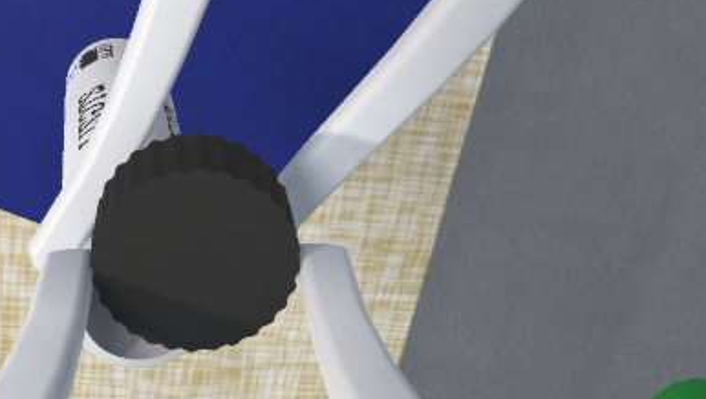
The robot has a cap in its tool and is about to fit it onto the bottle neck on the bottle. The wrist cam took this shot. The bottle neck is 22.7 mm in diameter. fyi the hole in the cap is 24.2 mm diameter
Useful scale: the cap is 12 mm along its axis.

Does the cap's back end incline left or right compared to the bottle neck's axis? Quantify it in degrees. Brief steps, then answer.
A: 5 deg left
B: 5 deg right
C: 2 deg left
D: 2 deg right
Leading end at [194, 224]
10 mm back along its center line: [195, 257]
If it were straight, that would be at [201, 257]
The difference has a component of 6.7 px left
At about 7.12 px/mm, that's 6.7 / 7.12 = 0.9 mm
Its back end leans asin(0.9 / 10) = 5° that way, so its leading end points right
Answer: A

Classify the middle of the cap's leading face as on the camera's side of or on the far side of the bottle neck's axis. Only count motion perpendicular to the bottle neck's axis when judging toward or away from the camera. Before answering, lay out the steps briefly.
Leading end at [194, 224], bottle neck at [141, 313]
Gap along the axis ≈ 1.5 mm
Pushed straight on, it lands at [192, 219]
Its miss has a component of 84.0 px towards the camera
Scale that way ≈ 5.49 px/mm
Offset = 84.0 / 5.49 = 15.3 mm
Answer: Camera's side
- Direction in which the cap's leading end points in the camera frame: [-0.02, -0.52, 0.85]
